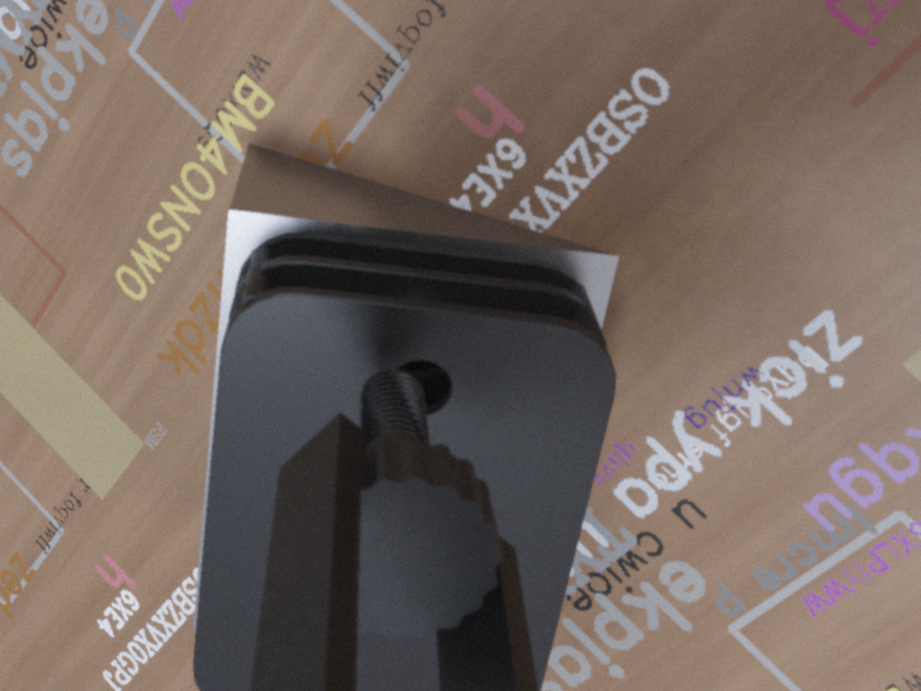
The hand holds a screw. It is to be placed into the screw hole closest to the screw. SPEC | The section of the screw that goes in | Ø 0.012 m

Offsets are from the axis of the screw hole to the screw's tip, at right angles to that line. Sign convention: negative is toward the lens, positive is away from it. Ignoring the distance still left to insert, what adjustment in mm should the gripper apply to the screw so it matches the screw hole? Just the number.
5.3

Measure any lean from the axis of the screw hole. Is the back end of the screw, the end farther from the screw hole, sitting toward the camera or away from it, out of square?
Toward the camera

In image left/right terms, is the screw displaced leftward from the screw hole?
Yes
